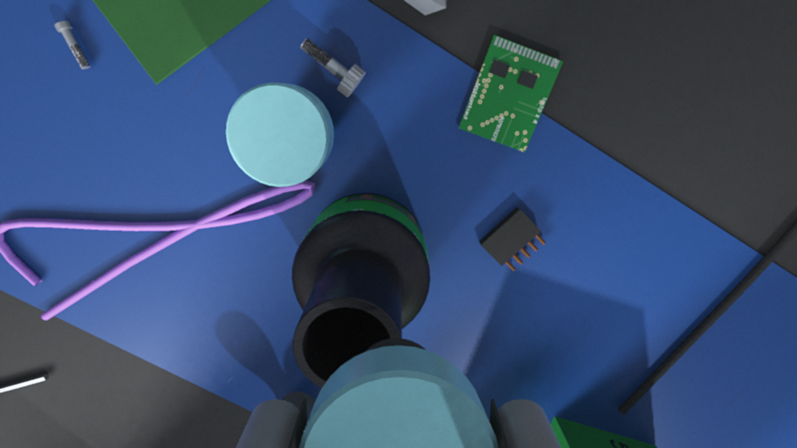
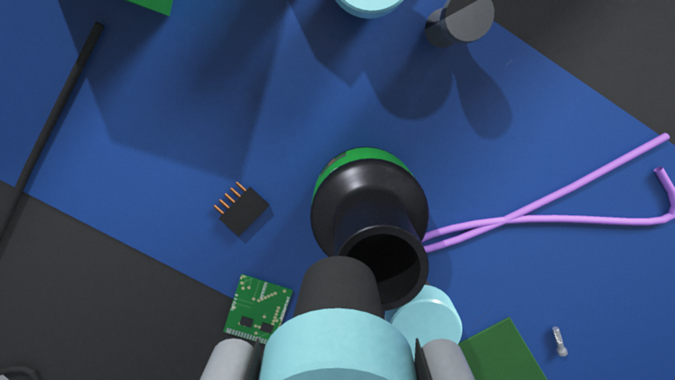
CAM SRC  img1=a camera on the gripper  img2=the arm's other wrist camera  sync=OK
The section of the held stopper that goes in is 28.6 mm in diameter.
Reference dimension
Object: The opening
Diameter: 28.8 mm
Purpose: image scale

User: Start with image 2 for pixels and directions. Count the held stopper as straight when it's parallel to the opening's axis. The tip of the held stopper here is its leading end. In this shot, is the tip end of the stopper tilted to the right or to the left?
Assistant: It's tilted to the right.
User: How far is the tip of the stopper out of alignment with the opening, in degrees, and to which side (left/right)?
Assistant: 2 degrees, right
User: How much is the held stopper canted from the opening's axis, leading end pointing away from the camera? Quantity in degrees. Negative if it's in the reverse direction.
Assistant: -12
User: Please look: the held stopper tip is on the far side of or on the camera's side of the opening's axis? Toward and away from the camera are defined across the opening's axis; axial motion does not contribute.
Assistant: Camera's side
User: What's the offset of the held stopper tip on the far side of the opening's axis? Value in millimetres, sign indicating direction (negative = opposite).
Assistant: -3.7
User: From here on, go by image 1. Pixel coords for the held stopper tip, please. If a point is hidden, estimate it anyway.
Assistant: [396, 379]
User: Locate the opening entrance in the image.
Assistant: [347, 348]
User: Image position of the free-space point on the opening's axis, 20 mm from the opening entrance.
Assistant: [339, 385]
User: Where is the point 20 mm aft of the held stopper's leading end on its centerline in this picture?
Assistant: [397, 411]
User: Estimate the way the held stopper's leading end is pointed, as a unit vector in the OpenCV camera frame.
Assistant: [-0.01, -0.06, 1.00]
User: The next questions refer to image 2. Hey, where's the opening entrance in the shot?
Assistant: [381, 269]
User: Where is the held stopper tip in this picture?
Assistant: [339, 285]
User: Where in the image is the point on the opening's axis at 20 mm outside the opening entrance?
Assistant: [388, 298]
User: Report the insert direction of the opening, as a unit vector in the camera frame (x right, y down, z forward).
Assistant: [0.00, -0.27, 0.96]
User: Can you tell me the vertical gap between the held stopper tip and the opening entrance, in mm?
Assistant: 14.8
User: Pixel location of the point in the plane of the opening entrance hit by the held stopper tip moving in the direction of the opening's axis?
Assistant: [338, 265]
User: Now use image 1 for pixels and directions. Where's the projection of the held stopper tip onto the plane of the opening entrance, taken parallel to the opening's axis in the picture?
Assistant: [396, 352]
